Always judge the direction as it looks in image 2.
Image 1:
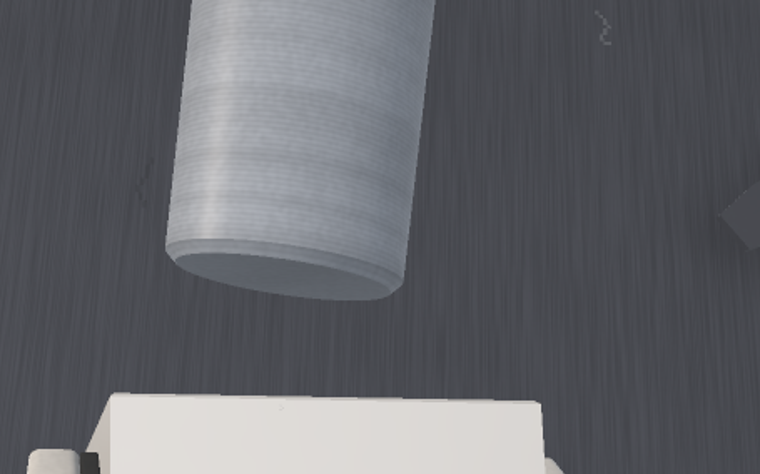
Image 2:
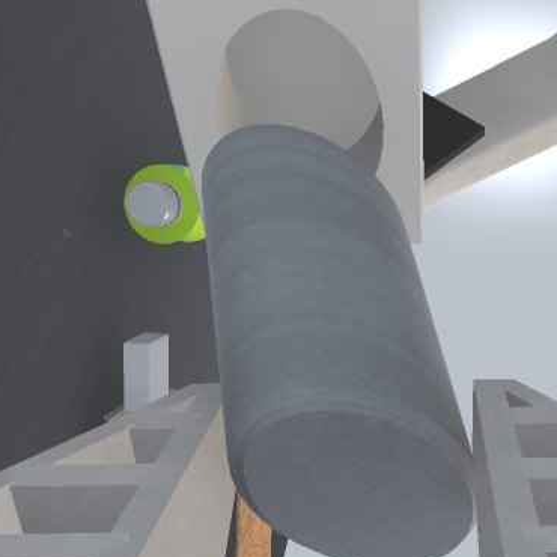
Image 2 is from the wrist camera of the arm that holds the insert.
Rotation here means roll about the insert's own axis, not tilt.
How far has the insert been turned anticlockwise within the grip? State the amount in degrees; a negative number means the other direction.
30
